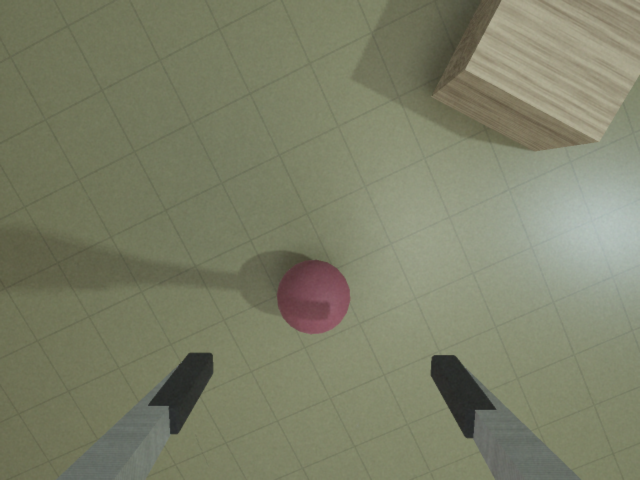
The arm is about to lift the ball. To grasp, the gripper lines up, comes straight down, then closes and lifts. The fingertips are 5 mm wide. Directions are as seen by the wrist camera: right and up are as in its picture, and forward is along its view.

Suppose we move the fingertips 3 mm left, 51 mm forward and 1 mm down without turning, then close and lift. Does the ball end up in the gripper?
No

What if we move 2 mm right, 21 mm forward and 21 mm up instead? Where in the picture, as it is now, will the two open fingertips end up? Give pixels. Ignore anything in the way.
(235, 289) and (420, 290)

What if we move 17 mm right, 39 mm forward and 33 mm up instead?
(281, 253) and (444, 254)

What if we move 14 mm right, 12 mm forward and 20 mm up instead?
(262, 295) and (460, 297)

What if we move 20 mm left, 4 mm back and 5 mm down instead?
(142, 383) and (367, 386)
